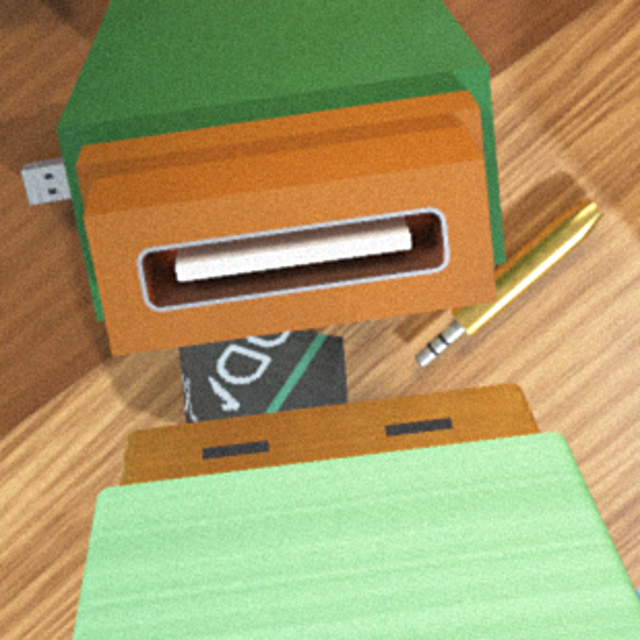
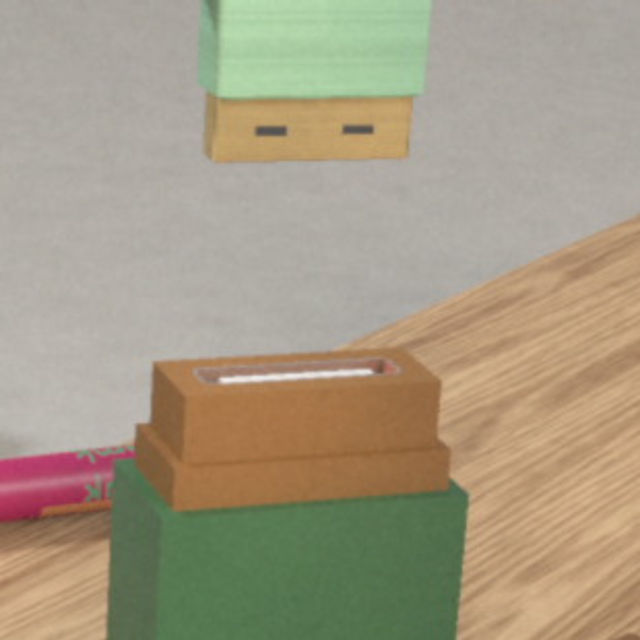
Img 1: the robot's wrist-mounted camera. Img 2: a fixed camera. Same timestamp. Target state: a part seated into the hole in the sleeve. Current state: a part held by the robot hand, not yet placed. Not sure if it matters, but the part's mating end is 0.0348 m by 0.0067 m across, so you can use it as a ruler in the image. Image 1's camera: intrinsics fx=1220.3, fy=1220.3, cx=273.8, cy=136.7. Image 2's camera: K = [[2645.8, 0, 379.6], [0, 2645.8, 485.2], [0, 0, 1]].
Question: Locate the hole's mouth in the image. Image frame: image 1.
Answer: (293, 260)
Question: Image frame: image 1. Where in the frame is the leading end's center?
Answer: (327, 437)
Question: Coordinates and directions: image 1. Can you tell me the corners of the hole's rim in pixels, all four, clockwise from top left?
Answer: (139, 253), (440, 209), (446, 266), (150, 309)
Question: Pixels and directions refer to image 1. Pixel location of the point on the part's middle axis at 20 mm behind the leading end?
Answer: (347, 592)
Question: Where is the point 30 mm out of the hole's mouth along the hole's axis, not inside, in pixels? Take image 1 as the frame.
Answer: (308, 394)
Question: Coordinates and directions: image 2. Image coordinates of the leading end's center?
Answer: (306, 156)
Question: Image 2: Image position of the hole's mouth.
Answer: (297, 371)
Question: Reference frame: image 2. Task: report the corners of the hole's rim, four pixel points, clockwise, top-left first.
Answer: (193, 369), (384, 358), (400, 372), (206, 384)
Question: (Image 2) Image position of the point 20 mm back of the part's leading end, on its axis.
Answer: (313, 37)
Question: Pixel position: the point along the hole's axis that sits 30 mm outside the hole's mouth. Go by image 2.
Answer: (308, 203)
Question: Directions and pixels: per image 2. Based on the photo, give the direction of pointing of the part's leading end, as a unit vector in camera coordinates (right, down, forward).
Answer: [-0.07, 0.93, 0.36]
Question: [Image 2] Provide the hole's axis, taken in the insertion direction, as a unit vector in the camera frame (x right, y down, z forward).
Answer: [-0.07, 0.93, 0.36]
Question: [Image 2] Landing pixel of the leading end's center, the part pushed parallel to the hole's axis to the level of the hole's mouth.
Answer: (292, 372)
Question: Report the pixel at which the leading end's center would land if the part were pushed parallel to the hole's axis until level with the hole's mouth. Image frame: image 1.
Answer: (303, 254)
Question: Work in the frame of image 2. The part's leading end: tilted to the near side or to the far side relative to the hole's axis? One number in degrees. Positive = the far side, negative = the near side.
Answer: 0
